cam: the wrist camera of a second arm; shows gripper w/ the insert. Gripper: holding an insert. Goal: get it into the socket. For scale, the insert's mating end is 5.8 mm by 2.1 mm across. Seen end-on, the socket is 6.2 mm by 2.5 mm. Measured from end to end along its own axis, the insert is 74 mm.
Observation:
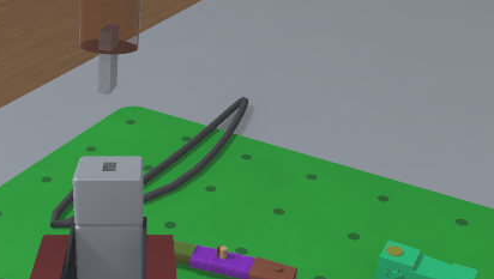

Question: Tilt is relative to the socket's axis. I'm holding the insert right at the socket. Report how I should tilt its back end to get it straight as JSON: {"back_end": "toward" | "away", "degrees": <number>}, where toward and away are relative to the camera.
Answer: {"back_end": "away", "degrees": 7}
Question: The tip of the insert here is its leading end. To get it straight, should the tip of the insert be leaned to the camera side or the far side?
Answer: Lean it 7° to the camera side.
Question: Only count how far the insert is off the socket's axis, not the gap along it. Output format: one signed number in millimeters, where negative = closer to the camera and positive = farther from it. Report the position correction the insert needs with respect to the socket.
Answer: 1.9
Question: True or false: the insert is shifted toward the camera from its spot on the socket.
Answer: True
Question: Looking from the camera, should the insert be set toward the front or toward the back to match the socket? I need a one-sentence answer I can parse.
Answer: It should be set toward the back.
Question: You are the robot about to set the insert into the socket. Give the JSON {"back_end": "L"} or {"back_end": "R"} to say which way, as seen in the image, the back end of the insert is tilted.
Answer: {"back_end": "R"}
